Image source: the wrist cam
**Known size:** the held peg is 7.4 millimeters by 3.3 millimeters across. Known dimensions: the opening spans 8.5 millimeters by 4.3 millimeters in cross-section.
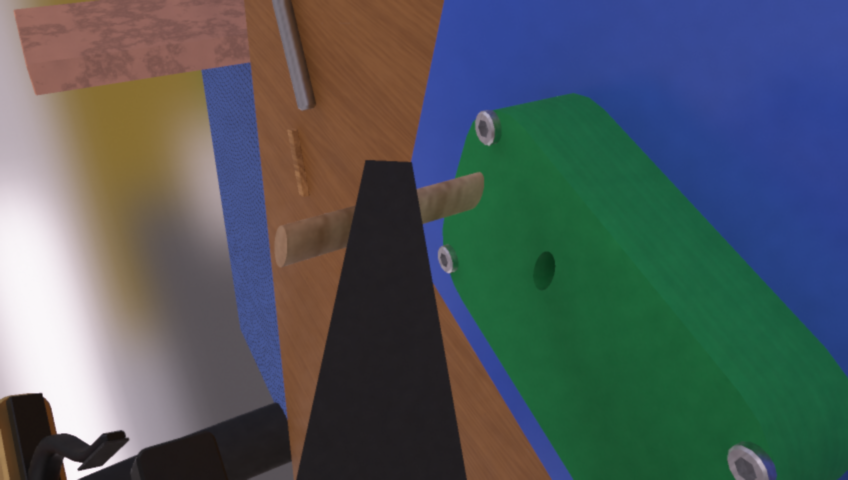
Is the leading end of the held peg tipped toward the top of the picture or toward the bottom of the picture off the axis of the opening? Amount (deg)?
1° up

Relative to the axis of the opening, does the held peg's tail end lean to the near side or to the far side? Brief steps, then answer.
If it were straight, the held peg would be seen about 61° from end-on
It's seen about 53° from end-on
Its tail end leans 61 - 53 = 8° to the near side, so its leading end points to the far side
=> Near side

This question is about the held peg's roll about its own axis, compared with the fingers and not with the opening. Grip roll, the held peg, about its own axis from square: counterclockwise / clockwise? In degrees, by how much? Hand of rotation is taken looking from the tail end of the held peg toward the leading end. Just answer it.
1° clockwise

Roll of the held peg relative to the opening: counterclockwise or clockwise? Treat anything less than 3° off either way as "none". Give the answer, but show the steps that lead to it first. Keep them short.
Across its leading end, its midline runs from [468, 184] to [480, 198]
Matched to the opening, that would run from [468, 184] to [480, 198]
So it's rolled about 0°
=> none

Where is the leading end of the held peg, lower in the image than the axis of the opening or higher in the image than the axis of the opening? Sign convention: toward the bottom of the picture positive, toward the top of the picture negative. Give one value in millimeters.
-15.0

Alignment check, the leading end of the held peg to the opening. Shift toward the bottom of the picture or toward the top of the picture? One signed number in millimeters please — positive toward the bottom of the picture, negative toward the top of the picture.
15.0

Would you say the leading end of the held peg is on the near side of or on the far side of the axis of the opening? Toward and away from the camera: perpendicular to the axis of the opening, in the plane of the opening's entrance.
Far side

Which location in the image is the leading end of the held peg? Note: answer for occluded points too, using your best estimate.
[474, 191]

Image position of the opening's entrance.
[543, 271]

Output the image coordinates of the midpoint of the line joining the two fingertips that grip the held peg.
[386, 204]

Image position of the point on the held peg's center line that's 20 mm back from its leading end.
[364, 223]

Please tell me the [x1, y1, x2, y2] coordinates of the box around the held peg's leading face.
[465, 172, 484, 209]

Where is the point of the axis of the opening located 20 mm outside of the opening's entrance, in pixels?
[431, 309]

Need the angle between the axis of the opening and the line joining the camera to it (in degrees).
58

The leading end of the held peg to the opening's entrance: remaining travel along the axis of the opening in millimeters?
6.7 mm

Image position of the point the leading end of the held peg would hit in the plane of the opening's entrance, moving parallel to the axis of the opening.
[510, 181]

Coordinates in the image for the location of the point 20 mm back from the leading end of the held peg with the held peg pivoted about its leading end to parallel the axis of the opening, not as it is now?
[355, 223]

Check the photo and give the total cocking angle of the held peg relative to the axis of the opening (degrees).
8
